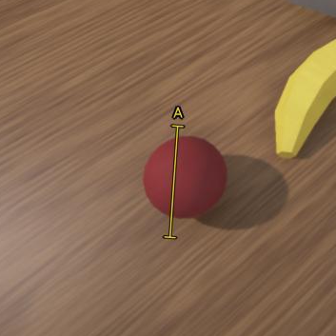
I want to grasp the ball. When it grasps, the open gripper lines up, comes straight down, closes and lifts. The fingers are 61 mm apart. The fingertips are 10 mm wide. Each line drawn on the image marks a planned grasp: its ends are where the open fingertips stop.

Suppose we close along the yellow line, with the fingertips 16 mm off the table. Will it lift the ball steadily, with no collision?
Yes
